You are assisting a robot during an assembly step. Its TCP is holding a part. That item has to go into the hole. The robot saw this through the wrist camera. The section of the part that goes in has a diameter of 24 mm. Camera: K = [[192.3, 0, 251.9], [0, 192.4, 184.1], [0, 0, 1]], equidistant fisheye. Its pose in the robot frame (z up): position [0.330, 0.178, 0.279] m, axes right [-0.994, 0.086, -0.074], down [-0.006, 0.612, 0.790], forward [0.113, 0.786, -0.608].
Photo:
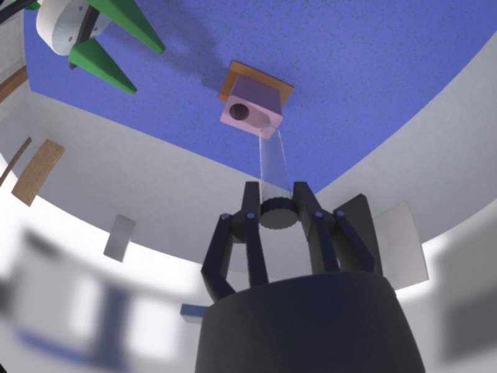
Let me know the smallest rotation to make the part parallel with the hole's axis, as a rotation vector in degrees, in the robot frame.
[-4, 5, 0]

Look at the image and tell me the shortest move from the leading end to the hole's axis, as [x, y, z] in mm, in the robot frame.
[33.9, -20.1, 0.0]

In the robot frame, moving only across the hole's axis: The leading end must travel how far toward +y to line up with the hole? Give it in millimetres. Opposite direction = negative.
-20.1

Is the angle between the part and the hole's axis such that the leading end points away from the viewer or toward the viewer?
away

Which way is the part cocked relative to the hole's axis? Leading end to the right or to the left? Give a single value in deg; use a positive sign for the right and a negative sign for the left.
-4

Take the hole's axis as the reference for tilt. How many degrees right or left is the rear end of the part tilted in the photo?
4° right.

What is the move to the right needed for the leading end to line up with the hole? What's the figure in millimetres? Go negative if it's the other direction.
-37.1

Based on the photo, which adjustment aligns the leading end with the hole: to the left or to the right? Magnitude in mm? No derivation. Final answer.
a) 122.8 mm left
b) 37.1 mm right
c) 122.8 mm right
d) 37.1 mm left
d

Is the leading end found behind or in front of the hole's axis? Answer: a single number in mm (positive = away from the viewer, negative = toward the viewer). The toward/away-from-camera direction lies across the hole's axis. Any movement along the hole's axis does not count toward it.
13.5

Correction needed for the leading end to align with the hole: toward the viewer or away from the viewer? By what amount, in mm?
toward, 13.5 mm
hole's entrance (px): [239, 112]
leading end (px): [268, 125]
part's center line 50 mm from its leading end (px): [271, 150]
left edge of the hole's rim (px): [229, 111]
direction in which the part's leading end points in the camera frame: [0.00, -0.75, 0.67]
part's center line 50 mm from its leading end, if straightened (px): [267, 153]
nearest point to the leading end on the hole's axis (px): [239, 112]
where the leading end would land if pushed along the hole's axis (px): [268, 125]
